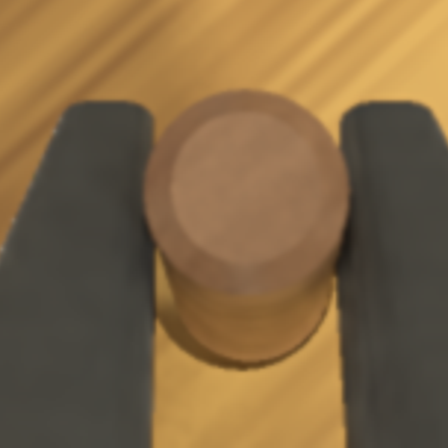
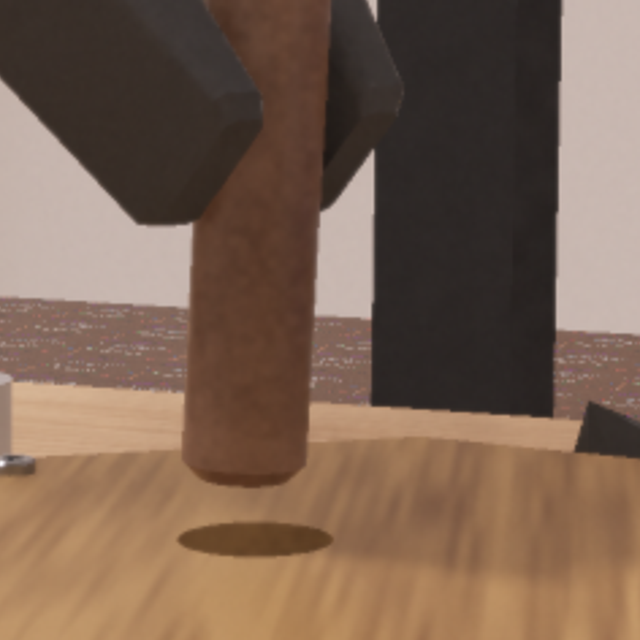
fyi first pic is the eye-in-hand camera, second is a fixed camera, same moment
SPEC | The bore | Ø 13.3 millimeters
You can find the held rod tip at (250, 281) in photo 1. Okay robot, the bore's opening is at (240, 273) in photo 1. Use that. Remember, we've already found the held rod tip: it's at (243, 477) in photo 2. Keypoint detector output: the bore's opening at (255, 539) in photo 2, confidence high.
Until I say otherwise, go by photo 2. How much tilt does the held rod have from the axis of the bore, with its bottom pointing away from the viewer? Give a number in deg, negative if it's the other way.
0

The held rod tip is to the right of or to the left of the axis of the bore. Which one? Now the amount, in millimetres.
Left, 1.1 mm

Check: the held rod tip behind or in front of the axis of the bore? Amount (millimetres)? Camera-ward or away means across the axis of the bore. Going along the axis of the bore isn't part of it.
Behind, 0.3 mm

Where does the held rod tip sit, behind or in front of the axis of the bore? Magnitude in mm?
Behind, 0.3 mm

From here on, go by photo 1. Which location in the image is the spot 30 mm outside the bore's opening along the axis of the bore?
(248, 235)

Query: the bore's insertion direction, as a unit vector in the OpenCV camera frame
[0.00, 0.29, 0.96]

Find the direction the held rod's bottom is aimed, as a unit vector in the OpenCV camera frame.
[0.02, 0.32, 0.95]

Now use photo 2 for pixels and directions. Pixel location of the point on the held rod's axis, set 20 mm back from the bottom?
(255, 243)

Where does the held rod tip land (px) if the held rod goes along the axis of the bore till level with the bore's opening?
(242, 538)

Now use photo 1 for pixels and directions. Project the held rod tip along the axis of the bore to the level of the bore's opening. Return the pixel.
(249, 287)
